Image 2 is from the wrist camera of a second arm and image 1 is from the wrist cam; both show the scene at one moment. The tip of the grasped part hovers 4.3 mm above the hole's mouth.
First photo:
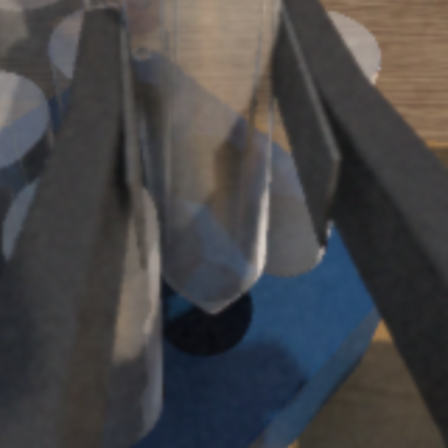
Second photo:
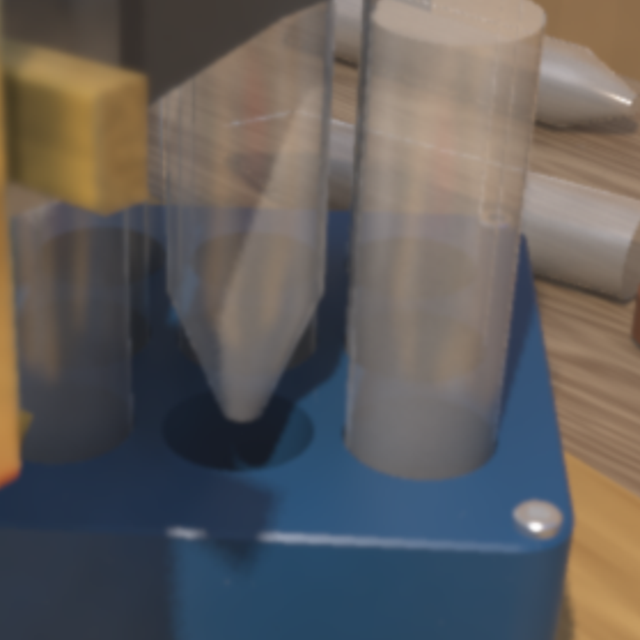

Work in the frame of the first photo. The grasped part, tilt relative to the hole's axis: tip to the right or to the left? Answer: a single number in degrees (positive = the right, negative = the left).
4
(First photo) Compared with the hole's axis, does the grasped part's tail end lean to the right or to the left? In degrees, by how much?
4° left
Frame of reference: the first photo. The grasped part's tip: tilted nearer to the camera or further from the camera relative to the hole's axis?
nearer
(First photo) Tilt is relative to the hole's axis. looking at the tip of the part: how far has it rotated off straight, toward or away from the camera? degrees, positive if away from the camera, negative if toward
-3°
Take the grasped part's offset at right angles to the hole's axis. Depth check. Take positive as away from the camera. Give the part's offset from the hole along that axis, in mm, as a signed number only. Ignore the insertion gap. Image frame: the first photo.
-0.9
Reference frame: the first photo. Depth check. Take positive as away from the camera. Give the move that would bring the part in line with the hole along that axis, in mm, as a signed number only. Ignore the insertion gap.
+0.9
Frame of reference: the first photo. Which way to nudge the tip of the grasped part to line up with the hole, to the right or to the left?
left
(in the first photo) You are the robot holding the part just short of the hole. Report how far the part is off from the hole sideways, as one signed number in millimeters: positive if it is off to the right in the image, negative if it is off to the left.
+2.0 mm
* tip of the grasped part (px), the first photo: [212, 301]
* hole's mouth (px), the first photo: [202, 305]
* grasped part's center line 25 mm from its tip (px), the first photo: [209, 235]
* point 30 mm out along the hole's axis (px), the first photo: [207, 234]
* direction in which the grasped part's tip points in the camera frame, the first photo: [0.05, 0.75, 0.65]
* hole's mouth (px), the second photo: [237, 428]
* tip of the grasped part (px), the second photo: [242, 412]
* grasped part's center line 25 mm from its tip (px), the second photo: [245, 249]
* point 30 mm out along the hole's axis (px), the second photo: [241, 243]
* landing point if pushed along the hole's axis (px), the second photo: [241, 437]
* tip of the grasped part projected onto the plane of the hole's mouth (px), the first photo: [211, 310]
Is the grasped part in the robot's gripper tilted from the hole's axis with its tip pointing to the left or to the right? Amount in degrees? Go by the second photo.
0°
